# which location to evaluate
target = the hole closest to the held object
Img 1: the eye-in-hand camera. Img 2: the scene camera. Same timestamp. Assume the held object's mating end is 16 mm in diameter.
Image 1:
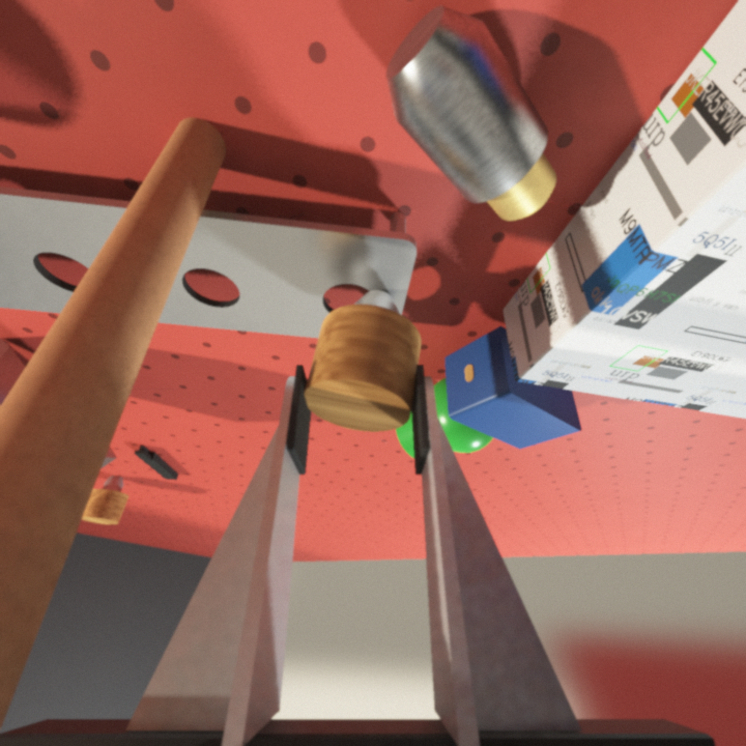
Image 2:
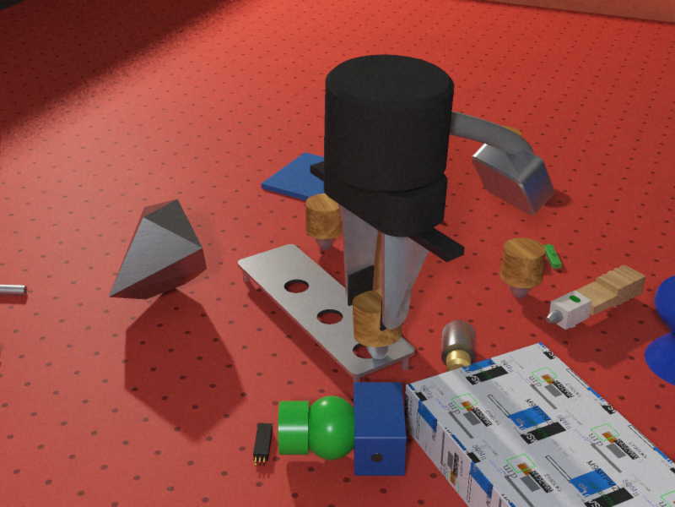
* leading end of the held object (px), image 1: (378, 300)
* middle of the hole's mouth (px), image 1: (349, 303)
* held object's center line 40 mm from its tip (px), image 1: (356, 407)
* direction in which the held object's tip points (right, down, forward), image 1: [0.16, -0.84, 0.53]
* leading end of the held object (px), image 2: (378, 355)
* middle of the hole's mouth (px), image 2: (366, 350)
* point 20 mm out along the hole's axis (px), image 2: (367, 325)
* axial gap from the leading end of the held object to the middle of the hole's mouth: 0.7 mm
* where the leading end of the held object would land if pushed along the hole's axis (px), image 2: (378, 356)
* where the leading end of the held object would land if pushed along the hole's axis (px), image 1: (378, 299)
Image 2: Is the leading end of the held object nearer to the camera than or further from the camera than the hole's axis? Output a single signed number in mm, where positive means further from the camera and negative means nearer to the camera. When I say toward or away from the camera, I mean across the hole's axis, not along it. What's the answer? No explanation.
-5.8
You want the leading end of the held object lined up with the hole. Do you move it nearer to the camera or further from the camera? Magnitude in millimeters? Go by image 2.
further, 5.8 mm
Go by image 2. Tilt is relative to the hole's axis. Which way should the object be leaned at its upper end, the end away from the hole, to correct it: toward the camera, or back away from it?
Toward the camera
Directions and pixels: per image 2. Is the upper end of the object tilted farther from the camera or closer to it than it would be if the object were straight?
farther
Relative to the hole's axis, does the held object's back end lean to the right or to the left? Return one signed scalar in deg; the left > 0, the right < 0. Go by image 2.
4
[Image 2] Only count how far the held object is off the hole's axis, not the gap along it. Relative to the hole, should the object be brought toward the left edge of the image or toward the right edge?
It should be brought toward the left edge.
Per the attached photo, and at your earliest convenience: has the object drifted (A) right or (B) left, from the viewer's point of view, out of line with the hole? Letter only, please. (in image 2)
A
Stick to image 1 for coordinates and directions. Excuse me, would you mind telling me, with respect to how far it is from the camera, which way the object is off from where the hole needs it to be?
Too near the camera
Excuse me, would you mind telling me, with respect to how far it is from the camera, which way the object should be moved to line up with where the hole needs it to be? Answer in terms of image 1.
Farther from the camera
